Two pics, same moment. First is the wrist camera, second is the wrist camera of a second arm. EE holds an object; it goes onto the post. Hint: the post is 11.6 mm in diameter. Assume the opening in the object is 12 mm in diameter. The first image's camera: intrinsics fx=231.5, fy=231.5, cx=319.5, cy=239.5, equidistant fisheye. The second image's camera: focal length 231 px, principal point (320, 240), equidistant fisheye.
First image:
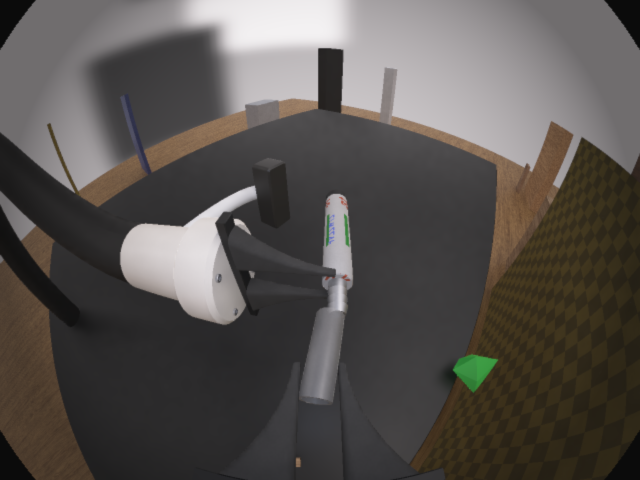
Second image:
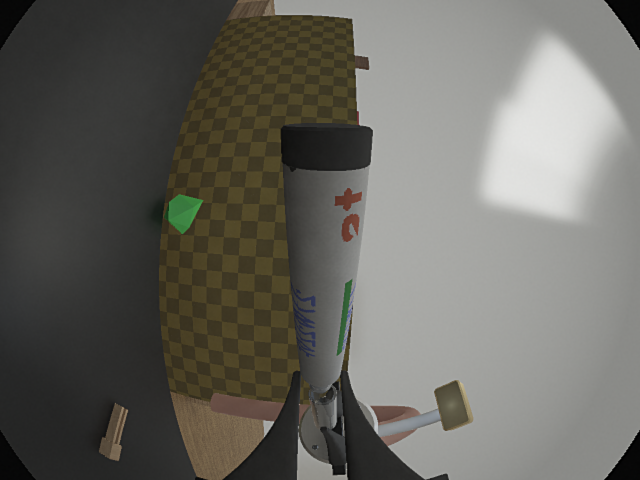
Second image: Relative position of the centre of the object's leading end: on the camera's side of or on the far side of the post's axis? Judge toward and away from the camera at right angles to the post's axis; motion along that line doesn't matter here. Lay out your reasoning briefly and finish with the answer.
The second image: leading end at (322, 393), post at (320, 386)
The first image: leading end at (330, 315), post at (337, 314)
Let g be the gap along the axis, d the offset away from the second image's camera, and s the offset to the right in the second image
s ≈ 1.5 mm
In the second image it looks 3.8 mm out along the axis: 0.38 g - 0.93 d + 0.01 s = 3.8
In the first image it looks 0.2 mm out along the axis: 0.86 g - 0.51 s = 0.2
Solving: g = 1.1 mm, d = -3.6 mm
Answer: Camera's side

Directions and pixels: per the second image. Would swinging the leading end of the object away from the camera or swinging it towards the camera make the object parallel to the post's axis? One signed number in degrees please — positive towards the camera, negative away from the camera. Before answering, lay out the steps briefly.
Leading end at (322, 393)
30 mm back along its center line: (324, 413)
If it were straight, that would be at (321, 408)
The difference has a component of 4.9 px towards the camera
At about 1.41 px/mm, that's 4.9 / 1.41 = 3.5 mm
Its rear end leans asin(3.5 / 30) = 7° that way, so its leading end points away from the camera
Answer: 7

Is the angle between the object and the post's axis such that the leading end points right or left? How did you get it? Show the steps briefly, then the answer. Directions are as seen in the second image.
Leading end at (322, 393)
30 mm back along its center line: (324, 413)
If it were straight, that would be at (321, 408)
The difference has a component of 3.1 px right
At about 1.61 px/mm, that's 3.1 / 1.61 = 1.9 mm
Its rear end leans asin(1.9 / 30) = 4° that way, so its leading end points left
Answer: Left

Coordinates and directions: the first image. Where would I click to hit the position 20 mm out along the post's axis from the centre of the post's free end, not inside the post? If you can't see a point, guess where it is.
(337, 349)

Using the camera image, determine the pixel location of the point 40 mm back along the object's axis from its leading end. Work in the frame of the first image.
(317, 388)

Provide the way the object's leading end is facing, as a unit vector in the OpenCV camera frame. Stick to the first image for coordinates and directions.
[0.16, -0.60, 0.78]

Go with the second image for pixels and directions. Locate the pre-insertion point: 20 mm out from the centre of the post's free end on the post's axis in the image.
(319, 398)

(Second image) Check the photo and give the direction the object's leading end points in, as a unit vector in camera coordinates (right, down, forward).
[-0.05, -0.91, -0.42]

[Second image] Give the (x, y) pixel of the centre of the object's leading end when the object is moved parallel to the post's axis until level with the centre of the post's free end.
(322, 392)

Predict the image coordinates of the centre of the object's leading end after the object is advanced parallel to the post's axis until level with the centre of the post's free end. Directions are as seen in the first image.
(330, 313)

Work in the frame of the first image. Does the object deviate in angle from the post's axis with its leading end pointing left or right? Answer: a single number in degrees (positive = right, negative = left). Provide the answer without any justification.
7
